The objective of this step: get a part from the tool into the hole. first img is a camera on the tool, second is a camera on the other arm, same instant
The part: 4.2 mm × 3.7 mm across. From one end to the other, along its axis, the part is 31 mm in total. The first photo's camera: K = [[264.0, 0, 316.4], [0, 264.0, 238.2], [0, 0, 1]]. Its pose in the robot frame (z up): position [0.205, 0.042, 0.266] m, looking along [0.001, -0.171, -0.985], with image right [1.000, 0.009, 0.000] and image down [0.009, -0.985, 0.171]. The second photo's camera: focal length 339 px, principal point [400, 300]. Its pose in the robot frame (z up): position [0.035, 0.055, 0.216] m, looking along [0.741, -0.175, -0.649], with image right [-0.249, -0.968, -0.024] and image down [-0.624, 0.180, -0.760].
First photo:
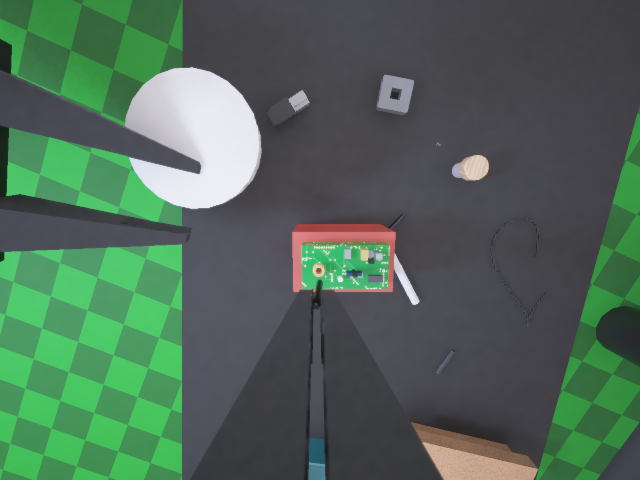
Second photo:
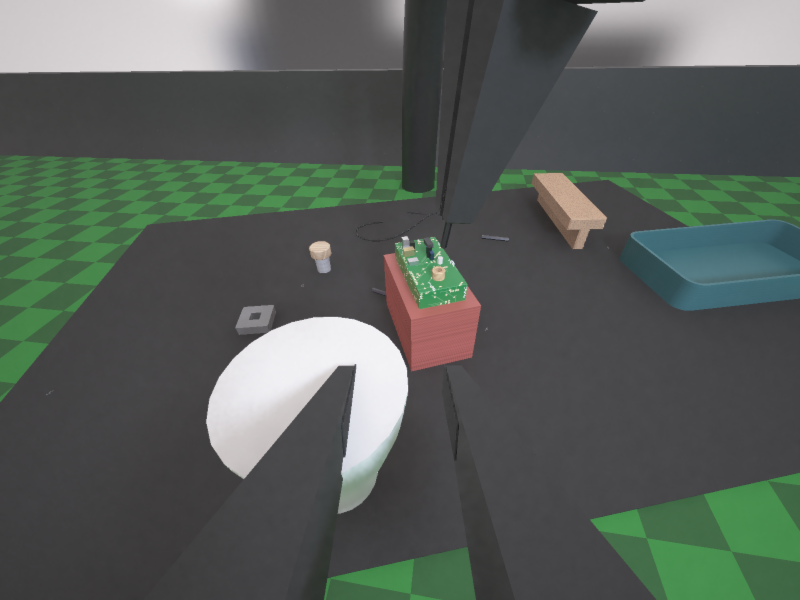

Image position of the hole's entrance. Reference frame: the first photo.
[318, 271]
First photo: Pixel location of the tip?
[319, 282]
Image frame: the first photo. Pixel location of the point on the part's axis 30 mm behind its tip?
[316, 306]
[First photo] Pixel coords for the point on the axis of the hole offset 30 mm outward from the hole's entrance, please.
[319, 285]
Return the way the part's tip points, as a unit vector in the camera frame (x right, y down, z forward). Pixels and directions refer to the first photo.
[0.08, -0.28, 0.96]
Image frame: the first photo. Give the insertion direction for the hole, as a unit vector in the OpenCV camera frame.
[0.00, -0.17, 0.99]
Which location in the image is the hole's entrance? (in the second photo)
[438, 269]
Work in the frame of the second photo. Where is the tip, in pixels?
[443, 247]
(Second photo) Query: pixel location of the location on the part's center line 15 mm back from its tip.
[447, 226]
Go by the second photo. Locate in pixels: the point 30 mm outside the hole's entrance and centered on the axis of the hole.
[441, 229]
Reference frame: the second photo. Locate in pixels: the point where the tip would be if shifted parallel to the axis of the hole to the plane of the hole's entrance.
[441, 268]
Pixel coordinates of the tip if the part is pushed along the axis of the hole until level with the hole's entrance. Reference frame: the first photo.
[319, 274]
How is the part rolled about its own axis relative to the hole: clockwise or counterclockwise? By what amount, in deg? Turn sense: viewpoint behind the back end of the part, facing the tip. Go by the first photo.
Can't tell exactly from this view: somewhere between 6.0° clockwise and 33.0° counterclockwise. I'd look again from closer, or from another side.
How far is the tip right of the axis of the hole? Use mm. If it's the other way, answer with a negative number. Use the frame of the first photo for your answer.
0.5
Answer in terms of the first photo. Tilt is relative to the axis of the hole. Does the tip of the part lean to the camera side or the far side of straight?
It leans to the camera side, by 6.4°.
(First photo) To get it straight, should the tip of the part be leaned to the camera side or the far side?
Lean it 6.4° to the far side.
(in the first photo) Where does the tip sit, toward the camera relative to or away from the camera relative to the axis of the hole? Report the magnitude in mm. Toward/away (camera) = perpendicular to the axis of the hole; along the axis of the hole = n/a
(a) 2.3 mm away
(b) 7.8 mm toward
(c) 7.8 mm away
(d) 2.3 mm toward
a
